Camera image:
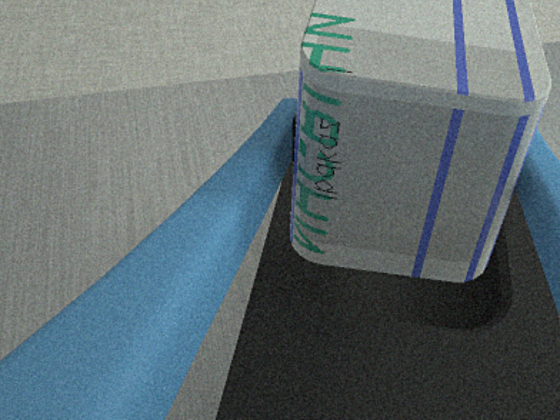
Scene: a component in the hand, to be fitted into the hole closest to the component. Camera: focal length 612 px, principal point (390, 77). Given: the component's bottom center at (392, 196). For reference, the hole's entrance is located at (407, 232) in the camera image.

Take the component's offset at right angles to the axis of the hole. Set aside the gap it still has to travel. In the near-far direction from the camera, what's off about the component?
It's too near the camera.
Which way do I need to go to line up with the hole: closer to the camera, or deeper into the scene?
Deeper into the scene.
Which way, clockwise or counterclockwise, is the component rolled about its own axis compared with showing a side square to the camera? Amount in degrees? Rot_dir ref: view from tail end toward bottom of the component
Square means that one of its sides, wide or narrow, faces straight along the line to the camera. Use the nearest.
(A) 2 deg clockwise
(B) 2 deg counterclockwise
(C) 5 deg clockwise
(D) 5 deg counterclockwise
D
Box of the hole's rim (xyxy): [298, 156, 507, 329]
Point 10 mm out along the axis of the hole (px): (414, 204)
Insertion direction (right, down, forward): [-0.13, 0.80, 0.58]
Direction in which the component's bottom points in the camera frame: [-0.13, 0.80, 0.58]
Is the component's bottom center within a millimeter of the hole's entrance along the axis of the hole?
No
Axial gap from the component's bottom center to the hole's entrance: 21 mm
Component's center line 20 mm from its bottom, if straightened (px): (407, 123)
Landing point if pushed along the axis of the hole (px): (380, 260)
